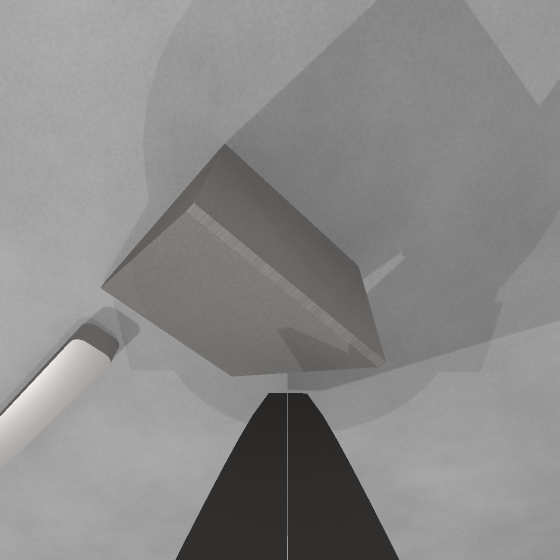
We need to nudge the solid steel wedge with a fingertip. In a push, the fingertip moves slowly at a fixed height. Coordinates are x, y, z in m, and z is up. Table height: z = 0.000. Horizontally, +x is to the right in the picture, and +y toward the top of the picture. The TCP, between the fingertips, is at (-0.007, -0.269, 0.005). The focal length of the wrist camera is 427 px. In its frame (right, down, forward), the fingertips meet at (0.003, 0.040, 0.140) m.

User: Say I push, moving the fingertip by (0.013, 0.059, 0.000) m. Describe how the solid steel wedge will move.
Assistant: It slides, and turns counterclockwise by about 35° (seen from above).
